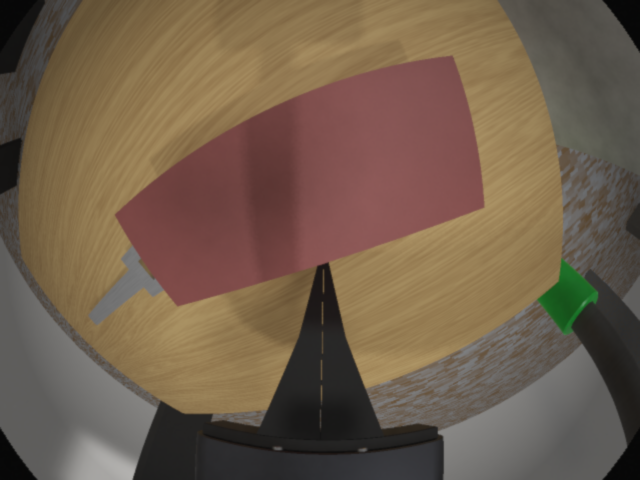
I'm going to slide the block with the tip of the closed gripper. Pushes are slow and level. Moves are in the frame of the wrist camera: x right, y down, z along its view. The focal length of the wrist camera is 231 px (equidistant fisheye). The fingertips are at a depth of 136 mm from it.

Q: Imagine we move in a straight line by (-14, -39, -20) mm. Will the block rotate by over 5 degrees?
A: No

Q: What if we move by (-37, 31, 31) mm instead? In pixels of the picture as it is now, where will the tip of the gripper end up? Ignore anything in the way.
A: (273, 299)

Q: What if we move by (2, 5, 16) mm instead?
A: (326, 267)

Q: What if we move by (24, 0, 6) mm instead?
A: (362, 260)

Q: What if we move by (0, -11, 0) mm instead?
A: (323, 243)

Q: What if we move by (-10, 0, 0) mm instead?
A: (306, 261)
